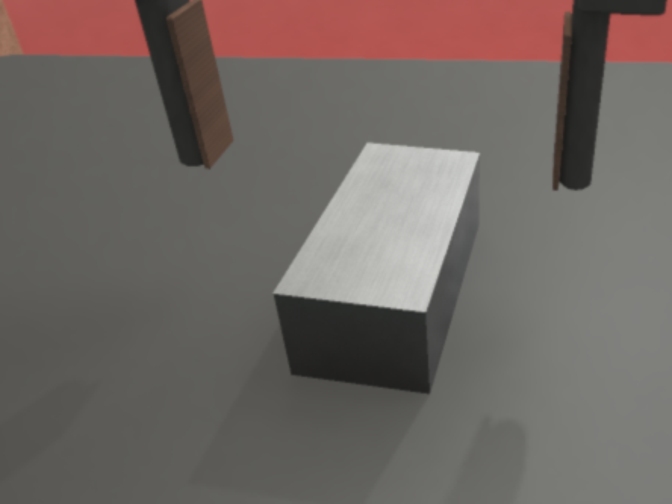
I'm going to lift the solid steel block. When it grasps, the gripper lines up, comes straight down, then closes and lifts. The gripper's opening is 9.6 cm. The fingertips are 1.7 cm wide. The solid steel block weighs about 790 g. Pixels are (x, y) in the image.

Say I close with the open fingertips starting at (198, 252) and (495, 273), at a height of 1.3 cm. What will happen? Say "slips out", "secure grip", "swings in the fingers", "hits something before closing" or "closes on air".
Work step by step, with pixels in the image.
Way in: clear.
The fingers overlap it by 1.8 cm from their tips.
Width at the pads: 4.0 cm
Once gripped, the pads press on it head-on.
Weight: about 790 g
Center of mass: (394, 252), 0.3 cm horizontally from the middle of where it's gripped
The pads can hold that.
Answer: secure grip
